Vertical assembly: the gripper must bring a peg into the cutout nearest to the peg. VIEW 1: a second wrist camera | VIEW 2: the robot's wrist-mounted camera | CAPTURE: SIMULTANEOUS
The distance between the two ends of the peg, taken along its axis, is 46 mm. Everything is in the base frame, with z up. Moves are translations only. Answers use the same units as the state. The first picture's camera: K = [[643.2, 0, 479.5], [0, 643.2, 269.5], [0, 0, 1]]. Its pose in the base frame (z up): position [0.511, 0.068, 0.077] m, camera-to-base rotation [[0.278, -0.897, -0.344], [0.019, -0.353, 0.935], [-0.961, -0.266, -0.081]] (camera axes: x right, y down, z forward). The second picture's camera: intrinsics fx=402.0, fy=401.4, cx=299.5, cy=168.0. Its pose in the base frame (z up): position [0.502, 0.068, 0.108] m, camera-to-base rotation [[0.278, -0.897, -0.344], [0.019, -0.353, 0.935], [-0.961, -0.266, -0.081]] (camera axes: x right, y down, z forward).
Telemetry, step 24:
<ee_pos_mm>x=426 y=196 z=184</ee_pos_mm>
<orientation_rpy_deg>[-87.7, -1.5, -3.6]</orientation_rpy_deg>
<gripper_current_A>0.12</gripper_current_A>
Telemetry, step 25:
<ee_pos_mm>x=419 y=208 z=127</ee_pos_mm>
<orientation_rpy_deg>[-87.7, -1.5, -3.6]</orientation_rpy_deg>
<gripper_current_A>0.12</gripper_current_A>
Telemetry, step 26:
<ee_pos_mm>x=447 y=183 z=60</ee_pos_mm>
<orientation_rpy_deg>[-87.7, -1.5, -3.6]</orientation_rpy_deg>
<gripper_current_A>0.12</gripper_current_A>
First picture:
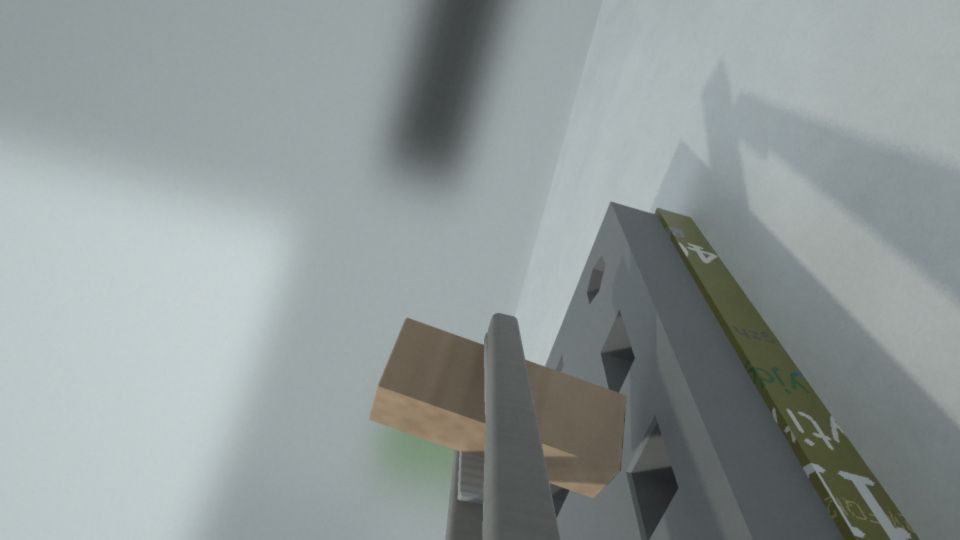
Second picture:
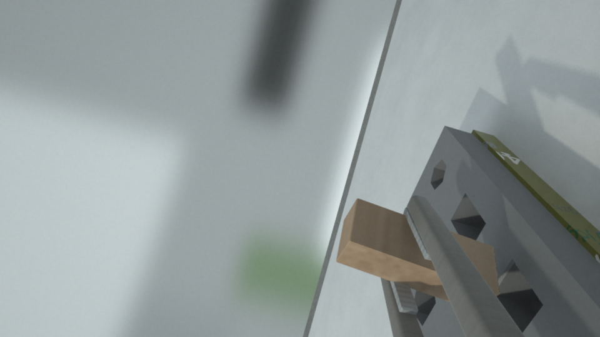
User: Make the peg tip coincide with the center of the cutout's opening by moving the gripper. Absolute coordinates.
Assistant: x=446 y=177 z=53

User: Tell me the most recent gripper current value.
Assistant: 0.12 A

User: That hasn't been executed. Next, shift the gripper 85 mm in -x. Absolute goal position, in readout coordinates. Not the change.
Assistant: x=362 y=183 z=60
